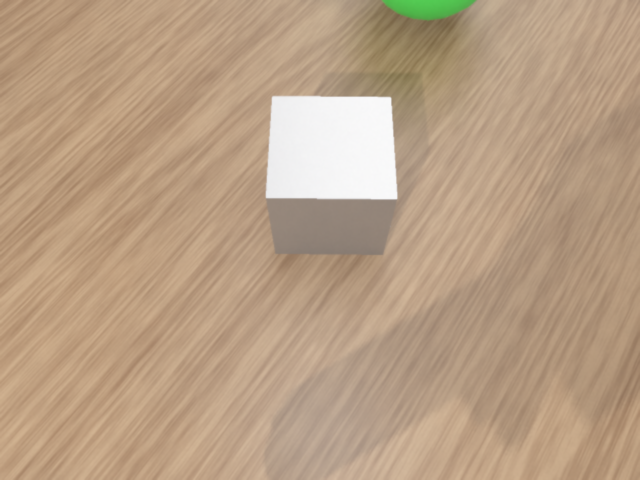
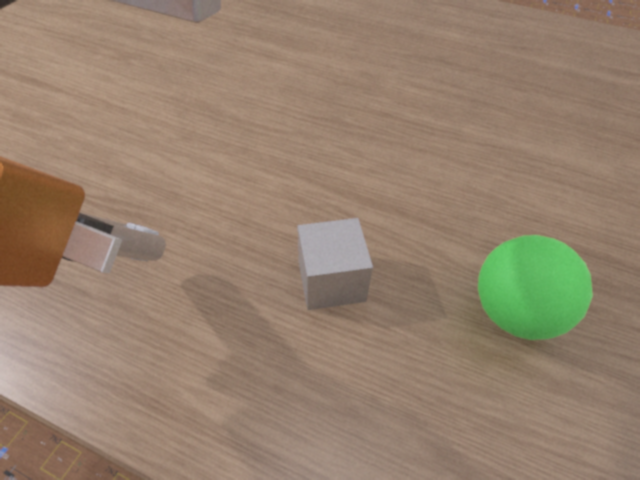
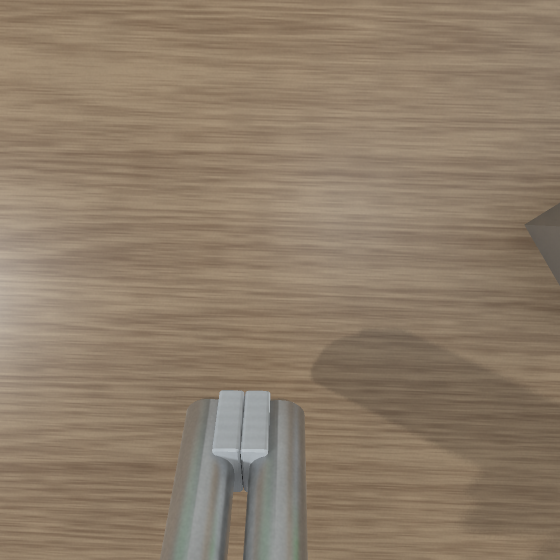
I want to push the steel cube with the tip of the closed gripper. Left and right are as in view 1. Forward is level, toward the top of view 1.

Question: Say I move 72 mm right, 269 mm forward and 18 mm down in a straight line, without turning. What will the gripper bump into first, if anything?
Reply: The steel cube
